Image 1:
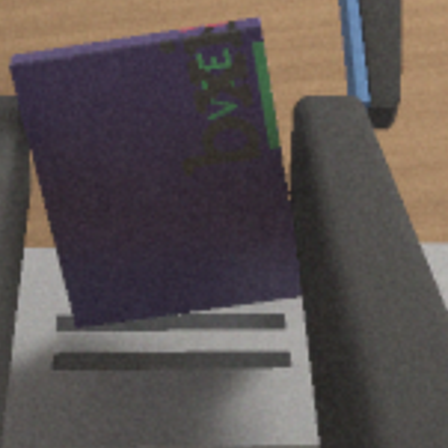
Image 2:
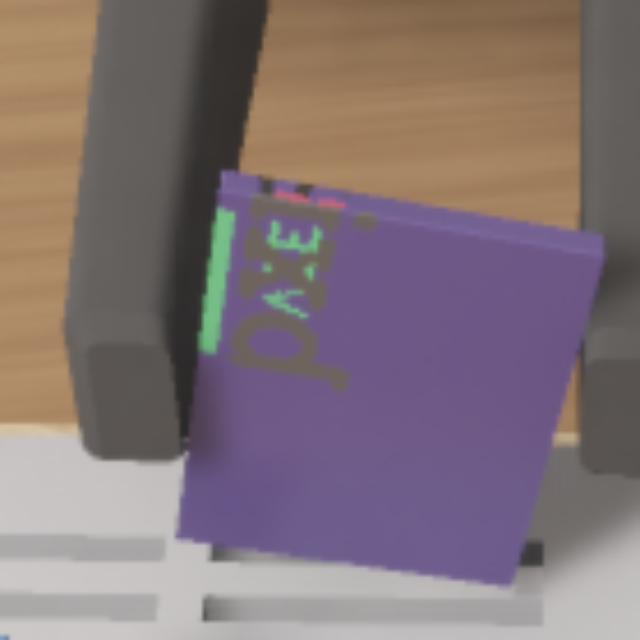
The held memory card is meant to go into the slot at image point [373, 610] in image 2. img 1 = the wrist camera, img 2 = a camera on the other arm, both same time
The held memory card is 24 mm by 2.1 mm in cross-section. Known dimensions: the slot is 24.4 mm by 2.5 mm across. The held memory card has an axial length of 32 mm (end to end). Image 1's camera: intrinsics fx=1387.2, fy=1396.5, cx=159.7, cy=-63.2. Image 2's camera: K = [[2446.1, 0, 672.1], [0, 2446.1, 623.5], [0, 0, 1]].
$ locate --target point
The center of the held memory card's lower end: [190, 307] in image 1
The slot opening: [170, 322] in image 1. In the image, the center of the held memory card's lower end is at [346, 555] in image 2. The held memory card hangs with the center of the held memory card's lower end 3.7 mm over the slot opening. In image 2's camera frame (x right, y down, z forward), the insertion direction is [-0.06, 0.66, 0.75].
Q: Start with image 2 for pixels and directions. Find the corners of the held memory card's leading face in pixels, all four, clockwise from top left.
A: [178, 519], [511, 568], [511, 589], [174, 541]
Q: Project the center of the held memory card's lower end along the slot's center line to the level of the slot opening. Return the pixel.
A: [348, 589]
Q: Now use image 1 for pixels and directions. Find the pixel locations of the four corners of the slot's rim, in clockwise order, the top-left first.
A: [56, 315], [284, 313], [286, 329], [54, 332]
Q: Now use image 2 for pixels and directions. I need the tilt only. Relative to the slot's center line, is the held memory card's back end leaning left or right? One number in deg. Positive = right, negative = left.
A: 10
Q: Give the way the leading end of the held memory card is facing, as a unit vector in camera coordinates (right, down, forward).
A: [-0.23, 0.64, 0.73]
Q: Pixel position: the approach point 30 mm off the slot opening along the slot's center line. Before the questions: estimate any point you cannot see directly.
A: [359, 294]
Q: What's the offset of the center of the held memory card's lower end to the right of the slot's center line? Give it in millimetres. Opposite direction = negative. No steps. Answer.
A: -1.8
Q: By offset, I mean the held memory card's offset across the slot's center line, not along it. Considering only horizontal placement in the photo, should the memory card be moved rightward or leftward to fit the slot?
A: It should be moved rightward.
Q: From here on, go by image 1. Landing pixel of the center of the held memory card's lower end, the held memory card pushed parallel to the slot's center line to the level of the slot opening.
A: [189, 335]
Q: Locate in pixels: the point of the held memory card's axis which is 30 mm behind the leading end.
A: [138, 58]
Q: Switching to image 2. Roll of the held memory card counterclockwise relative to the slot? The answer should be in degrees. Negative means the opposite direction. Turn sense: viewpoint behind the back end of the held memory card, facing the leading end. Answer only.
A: -1
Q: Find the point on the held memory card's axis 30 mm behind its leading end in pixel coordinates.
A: [411, 236]
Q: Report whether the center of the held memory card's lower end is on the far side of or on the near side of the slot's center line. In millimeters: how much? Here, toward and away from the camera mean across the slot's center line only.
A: Far side, 2.1 mm
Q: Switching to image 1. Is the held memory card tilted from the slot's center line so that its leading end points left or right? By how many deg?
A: Right, 10°
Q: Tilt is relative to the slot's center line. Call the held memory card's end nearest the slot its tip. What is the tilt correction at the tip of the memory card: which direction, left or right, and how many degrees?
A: Left, 10°
